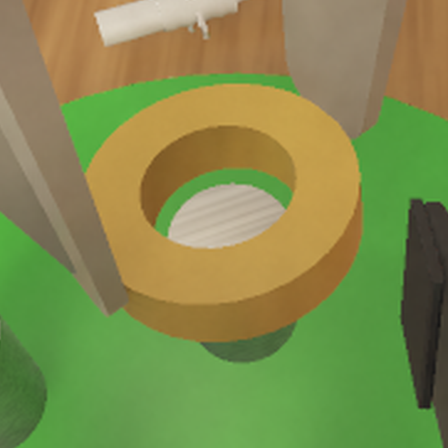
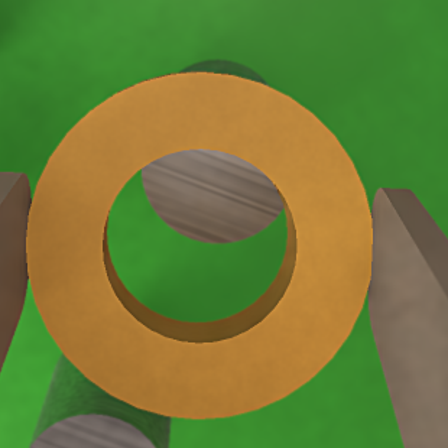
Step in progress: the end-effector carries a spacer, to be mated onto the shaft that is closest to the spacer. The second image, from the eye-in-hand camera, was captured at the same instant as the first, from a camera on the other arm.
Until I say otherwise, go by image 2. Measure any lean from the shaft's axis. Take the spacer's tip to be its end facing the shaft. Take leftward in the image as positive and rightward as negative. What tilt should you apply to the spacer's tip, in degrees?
-2°
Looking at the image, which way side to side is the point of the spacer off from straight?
Left
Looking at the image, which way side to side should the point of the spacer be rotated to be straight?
Right
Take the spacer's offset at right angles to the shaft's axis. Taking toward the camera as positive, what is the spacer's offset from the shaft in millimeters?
-4.4 mm
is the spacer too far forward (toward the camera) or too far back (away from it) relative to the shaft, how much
too far back, 4.4 mm
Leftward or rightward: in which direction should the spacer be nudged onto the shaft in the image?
Rightward
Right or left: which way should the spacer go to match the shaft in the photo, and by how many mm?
Right, 2.5 mm
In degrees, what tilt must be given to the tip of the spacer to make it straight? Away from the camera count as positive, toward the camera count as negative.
-9°
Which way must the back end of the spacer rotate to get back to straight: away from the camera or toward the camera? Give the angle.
Away from the camera, 9°
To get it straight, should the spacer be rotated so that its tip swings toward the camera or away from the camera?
Toward the camera
